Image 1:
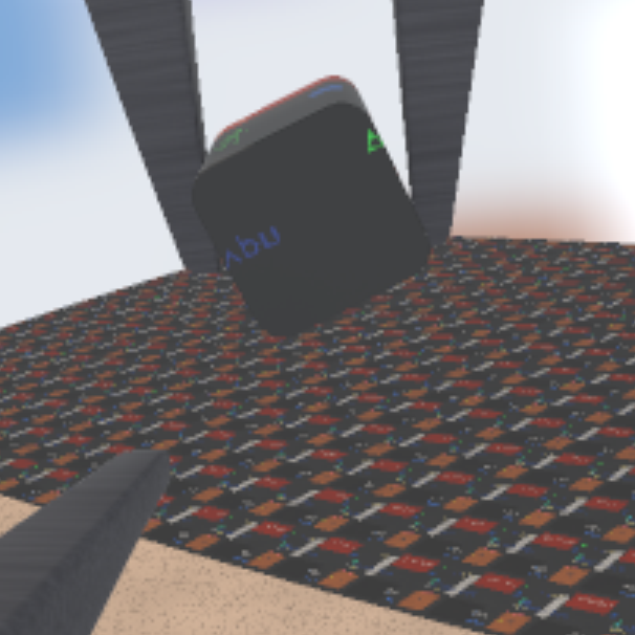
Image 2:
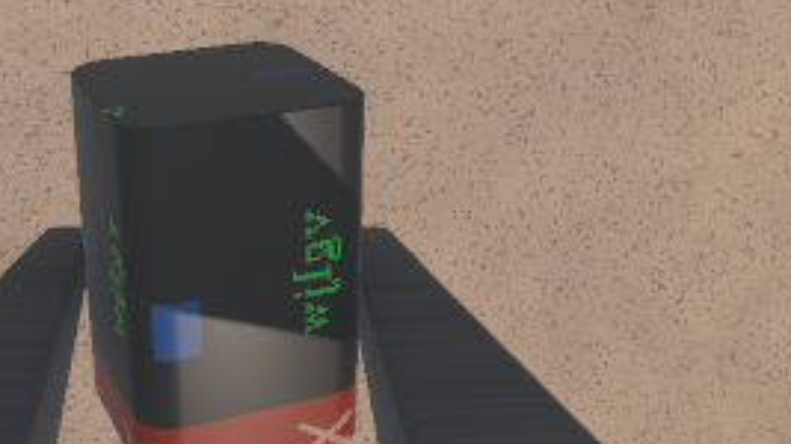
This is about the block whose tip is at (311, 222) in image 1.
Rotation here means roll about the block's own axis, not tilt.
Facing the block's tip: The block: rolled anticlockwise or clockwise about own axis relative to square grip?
anticlockwise
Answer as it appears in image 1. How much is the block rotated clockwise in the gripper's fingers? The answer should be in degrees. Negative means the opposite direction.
-19.9
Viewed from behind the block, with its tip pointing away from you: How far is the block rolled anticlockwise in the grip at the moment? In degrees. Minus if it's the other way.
-19.9
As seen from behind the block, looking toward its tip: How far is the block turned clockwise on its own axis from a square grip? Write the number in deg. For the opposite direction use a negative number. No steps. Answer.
19.9
